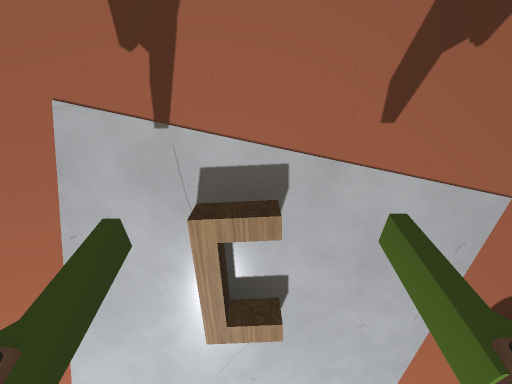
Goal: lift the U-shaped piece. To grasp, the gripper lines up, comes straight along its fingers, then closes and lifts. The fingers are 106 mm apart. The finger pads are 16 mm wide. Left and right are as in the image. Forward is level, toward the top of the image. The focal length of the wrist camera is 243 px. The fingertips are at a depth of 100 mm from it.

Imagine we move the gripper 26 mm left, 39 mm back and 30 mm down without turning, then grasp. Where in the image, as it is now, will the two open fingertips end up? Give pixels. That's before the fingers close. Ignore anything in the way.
(119, 265) and (301, 262)

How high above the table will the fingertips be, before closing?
16 mm

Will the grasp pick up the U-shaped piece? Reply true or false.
true

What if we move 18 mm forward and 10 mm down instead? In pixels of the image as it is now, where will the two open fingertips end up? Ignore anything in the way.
(130, 184) and (378, 180)

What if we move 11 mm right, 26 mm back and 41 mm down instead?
(185, 237) and (359, 234)
